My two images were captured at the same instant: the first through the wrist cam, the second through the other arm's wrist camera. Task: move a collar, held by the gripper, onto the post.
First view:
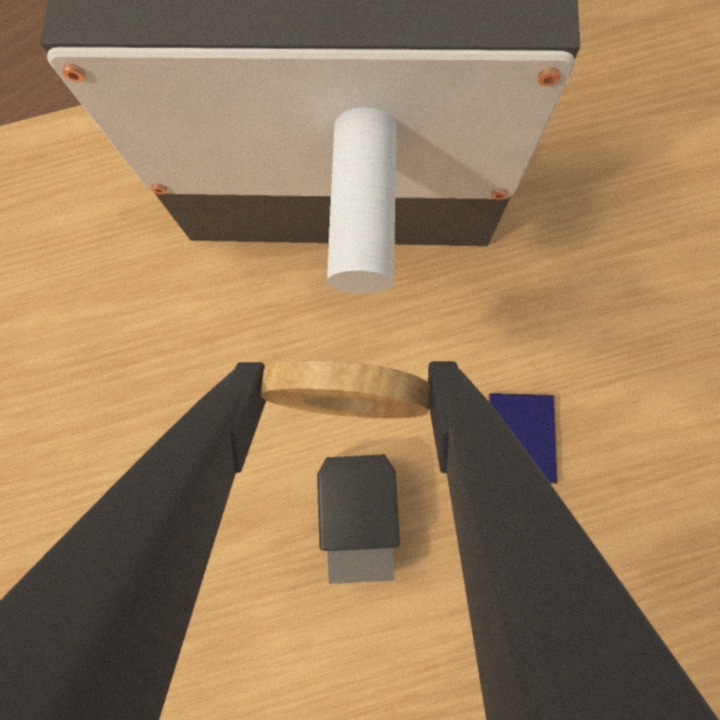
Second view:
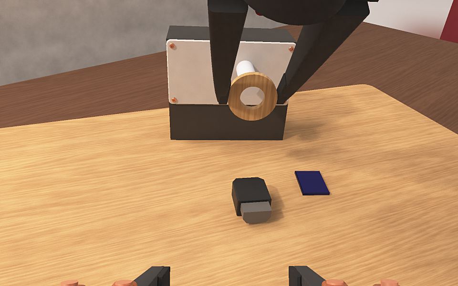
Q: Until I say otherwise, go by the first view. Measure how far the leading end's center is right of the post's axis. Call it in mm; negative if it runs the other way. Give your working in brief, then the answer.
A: Leading end at (347, 379), post at (360, 282)
Gap along the axis ≈ 26.6 mm
Pushed straight on, it lands at (351, 277)
Its miss has a component of 9.2 px left
Scale that way ≈ 3.88 px/mm
Offset = 9.2 / 3.88 = 2.4 mm
=> -2.4

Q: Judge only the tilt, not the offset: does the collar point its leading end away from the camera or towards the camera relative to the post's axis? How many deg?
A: Away, 1°

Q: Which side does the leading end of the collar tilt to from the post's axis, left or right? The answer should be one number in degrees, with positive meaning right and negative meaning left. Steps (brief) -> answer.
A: Leading end at (347, 379)
10 mm back along its center line: (343, 420)
If it were straight, that would be at (345, 420)
The difference has a component of 2.5 px left
At about 4.15 px/mm, that's 2.5 / 4.15 = 0.6 mm
Its rear end leans asin(0.6 / 10) = 3° that way, so its leading end points right
=> 3

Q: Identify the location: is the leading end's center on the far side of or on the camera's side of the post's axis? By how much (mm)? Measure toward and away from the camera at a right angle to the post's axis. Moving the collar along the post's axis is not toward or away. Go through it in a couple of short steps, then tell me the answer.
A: The first view: leading end at (347, 379), post at (360, 282)
The second view: leading end at (251, 95), post at (250, 86)
Let g be the gap along the axis, d the offset away from the first view's camera, and s the offset to the right in the first view
s ≈ -2.4 mm
In the first view it looks 23.7 mm out along the axis: 0.94 g + 0.34 d = 23.7
In the second view it looks 6.9 mm out along the axis: 0.41 g + 0.84 d + 0.35 s = 6.9
Solving: g = 26.6 mm, d = -3.8 mm
=> Camera's side, 3.8 mm
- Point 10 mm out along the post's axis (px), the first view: (359, 319)
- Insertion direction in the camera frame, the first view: [0.03, -0.98, 0.21]
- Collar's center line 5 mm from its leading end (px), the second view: (252, 97)
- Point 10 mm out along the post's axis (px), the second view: (251, 91)
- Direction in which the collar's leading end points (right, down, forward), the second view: [-0.01, -0.51, 0.86]
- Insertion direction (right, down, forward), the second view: [-0.07, -0.53, 0.85]
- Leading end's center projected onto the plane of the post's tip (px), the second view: (248, 82)
